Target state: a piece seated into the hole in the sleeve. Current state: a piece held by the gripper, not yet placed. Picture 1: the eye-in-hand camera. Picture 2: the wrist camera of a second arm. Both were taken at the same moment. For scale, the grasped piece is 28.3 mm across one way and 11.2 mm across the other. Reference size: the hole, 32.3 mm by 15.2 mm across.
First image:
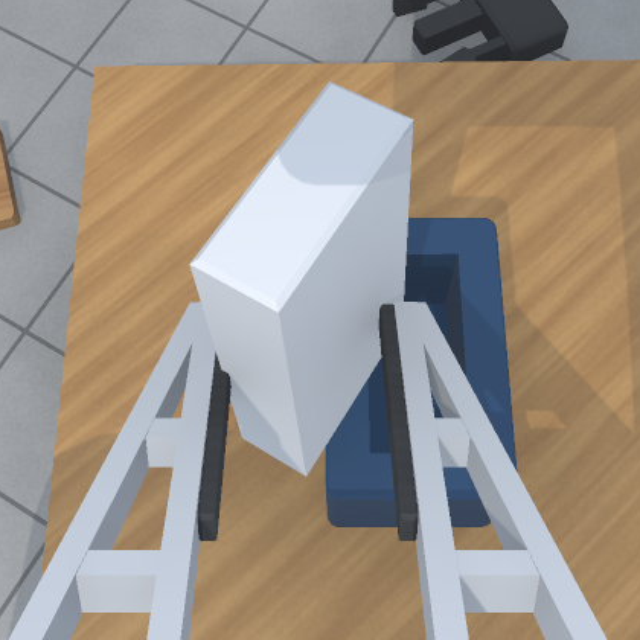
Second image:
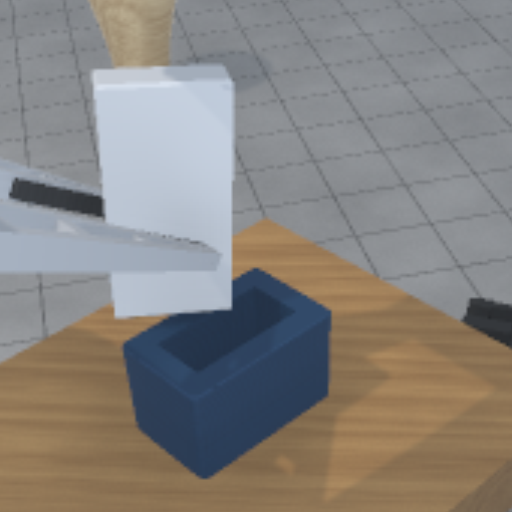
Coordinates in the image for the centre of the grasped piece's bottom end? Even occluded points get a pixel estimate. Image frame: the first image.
[324, 381]

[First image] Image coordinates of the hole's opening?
[415, 349]

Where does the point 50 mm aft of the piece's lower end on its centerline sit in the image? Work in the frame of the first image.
[307, 206]

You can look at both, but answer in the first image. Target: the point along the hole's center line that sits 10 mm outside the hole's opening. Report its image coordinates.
[420, 328]

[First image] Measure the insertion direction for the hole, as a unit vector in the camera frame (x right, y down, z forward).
[0.02, 0.43, 0.90]

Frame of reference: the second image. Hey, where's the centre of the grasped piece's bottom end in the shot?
[171, 304]

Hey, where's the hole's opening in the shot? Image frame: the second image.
[227, 327]

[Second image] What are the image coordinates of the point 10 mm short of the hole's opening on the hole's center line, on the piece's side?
[224, 293]

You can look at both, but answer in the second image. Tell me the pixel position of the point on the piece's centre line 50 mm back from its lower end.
[162, 95]

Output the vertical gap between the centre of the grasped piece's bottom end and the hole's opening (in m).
0.003 m

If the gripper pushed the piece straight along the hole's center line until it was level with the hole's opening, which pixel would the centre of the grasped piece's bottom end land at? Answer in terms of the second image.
[172, 313]

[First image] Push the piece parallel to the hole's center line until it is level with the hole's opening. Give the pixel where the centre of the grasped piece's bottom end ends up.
[325, 386]

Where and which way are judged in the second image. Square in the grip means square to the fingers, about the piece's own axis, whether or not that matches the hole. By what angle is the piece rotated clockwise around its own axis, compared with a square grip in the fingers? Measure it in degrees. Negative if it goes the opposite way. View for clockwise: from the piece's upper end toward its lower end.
+32.0

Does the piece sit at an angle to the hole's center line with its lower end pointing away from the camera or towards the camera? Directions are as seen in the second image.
towards

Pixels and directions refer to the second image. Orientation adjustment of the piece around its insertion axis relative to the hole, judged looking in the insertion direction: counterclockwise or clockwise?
counterclockwise

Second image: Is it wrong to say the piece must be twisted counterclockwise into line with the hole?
No

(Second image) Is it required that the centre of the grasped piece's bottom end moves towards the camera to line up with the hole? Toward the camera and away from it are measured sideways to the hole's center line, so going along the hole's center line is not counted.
yes

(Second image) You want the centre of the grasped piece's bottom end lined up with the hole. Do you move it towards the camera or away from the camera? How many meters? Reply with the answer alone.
towards, 0.008 m

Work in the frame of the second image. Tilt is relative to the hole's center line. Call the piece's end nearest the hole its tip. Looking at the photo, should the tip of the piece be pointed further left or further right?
It should be pointed further right.

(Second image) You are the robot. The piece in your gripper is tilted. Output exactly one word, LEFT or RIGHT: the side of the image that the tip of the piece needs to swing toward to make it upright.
RIGHT

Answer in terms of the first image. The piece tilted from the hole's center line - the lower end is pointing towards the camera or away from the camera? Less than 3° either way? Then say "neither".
towards

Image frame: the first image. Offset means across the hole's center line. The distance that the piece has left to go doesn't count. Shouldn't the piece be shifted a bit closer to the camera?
No
